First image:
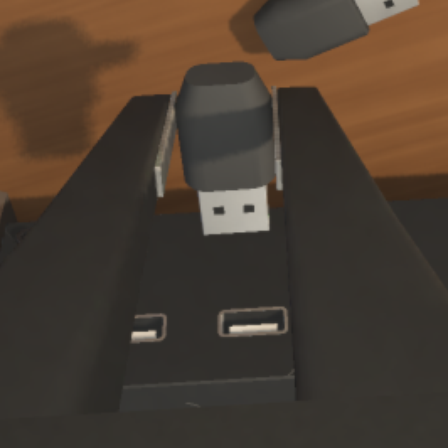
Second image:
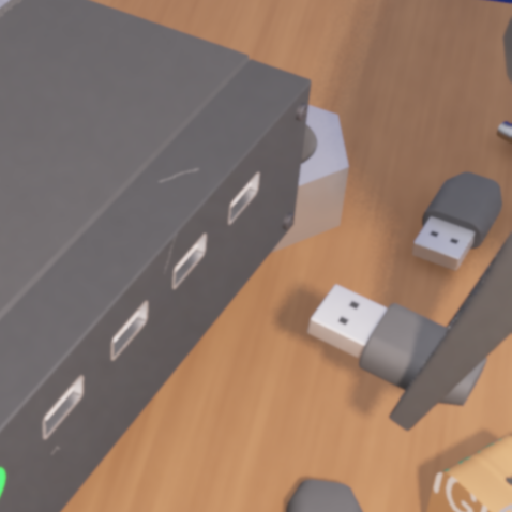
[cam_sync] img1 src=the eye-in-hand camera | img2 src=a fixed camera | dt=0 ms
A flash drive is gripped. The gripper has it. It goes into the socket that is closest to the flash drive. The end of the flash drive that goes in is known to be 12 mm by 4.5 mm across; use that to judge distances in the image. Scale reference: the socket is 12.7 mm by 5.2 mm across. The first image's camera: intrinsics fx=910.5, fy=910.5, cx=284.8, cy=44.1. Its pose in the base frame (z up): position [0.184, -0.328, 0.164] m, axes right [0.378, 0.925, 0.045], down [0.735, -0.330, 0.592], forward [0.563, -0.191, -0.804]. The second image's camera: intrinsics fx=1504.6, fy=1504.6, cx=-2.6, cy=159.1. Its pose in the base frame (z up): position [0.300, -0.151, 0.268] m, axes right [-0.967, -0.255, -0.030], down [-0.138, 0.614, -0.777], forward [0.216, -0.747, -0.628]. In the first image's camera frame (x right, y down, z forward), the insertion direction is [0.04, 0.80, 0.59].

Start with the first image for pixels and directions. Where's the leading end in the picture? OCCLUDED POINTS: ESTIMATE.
(236, 225)
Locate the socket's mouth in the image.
(253, 321)
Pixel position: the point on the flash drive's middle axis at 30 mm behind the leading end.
(221, 89)
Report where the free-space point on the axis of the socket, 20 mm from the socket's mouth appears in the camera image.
(247, 256)
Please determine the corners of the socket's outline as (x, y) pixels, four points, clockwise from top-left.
(221, 312), (283, 309), (284, 330), (221, 334)
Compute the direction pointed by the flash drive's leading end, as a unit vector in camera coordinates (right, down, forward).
[0.05, 0.85, 0.52]
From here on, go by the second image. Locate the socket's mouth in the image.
(189, 261)
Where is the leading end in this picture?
(321, 308)
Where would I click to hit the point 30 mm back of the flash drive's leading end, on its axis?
(460, 375)
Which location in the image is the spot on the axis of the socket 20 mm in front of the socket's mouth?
(274, 297)
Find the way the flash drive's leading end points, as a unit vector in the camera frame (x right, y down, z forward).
[-0.83, -0.40, 0.40]
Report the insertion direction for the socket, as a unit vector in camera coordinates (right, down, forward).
[-0.82, -0.34, 0.46]
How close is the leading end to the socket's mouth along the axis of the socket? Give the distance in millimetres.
29.7 mm
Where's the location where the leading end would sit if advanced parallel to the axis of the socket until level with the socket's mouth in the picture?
(192, 254)
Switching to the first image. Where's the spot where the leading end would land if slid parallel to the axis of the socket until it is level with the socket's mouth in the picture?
(246, 326)
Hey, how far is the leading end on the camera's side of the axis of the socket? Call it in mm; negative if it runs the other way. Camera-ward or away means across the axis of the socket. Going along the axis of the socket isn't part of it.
0.9
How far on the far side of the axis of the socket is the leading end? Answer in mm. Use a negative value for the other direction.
-0.9
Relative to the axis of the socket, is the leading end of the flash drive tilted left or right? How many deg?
0°
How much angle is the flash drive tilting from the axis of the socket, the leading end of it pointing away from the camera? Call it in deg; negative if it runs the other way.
-5
